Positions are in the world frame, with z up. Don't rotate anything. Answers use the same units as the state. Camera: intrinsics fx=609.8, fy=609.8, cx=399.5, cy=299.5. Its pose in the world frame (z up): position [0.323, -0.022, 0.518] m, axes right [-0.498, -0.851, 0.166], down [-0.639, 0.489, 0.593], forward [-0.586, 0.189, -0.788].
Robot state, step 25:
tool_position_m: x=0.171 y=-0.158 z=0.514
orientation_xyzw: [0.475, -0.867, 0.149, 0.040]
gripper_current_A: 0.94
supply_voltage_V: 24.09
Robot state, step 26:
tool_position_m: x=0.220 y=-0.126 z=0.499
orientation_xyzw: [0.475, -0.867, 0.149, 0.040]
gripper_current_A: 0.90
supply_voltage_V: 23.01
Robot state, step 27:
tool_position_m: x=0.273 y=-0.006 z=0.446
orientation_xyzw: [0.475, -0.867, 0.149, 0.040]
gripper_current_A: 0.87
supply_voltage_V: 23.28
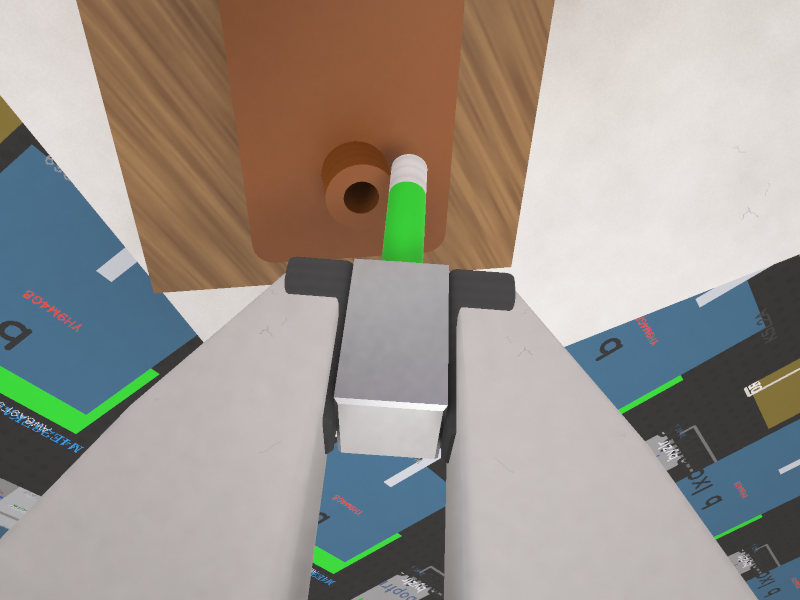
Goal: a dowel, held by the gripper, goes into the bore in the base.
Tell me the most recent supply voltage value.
23.28 V

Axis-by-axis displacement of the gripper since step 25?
x=0.102 y=0.152 z=-0.068

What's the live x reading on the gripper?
0.273 m

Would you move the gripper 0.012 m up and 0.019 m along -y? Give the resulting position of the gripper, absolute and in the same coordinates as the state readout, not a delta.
x=0.273 y=-0.025 z=0.458
